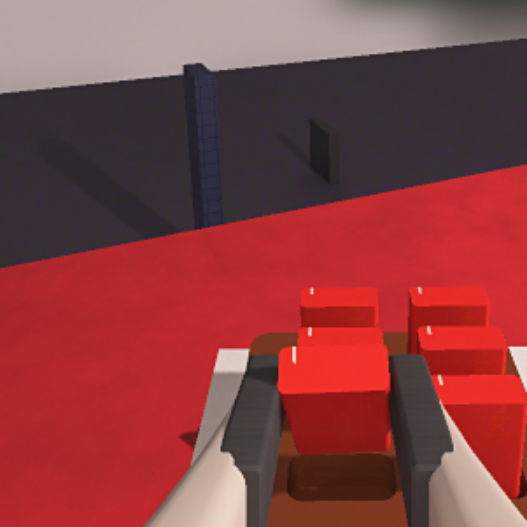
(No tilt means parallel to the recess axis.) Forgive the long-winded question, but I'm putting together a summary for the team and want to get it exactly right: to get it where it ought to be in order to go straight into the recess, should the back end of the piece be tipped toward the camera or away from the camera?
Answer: Away
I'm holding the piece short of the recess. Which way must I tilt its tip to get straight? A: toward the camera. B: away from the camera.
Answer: A
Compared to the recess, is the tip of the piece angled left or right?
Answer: Right.
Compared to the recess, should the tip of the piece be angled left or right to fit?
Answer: Left.
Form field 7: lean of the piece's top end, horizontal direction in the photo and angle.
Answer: Left, 3°
